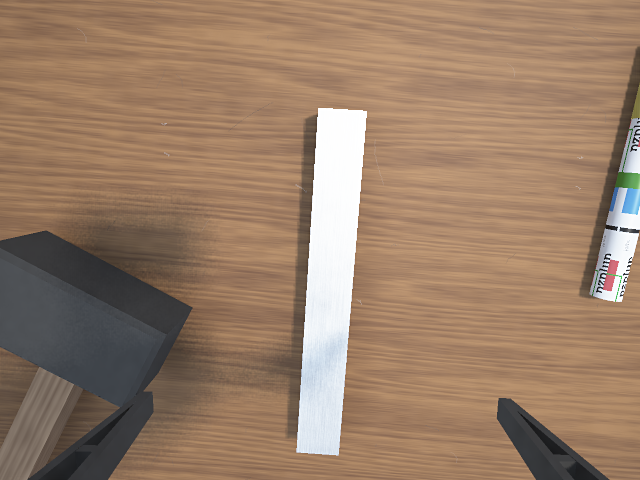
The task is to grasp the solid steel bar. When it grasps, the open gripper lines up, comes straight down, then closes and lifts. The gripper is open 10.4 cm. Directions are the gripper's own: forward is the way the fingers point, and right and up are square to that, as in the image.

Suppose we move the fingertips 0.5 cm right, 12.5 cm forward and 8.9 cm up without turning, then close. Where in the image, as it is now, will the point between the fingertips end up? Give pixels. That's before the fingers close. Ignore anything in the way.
(335, 133)

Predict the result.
It swings in the fingers, since they grip too far from its center of mass.

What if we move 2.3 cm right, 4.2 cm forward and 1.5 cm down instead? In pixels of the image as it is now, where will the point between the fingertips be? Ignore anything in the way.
(381, 382)

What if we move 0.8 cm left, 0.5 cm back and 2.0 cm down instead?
(296, 473)

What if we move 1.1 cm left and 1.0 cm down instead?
(288, 435)

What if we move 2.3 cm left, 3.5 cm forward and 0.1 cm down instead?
(264, 357)
